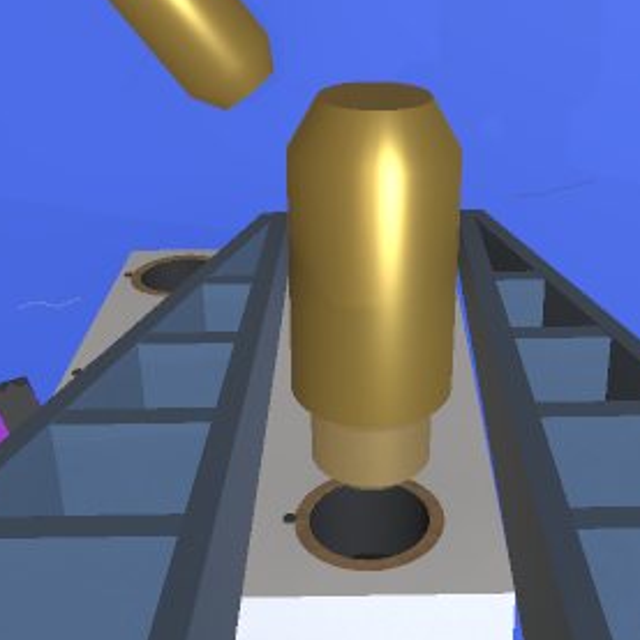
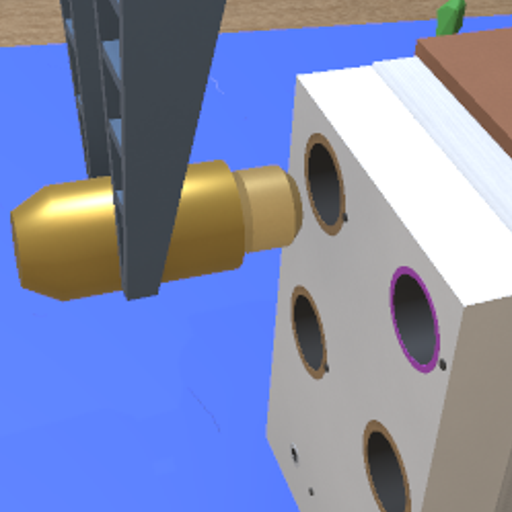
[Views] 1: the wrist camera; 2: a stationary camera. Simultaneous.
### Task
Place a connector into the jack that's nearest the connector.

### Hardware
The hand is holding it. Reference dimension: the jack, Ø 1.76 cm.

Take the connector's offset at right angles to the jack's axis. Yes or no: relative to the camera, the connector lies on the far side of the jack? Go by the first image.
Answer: Yes
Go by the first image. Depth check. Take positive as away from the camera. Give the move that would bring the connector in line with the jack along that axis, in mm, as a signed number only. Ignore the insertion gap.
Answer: -3.8
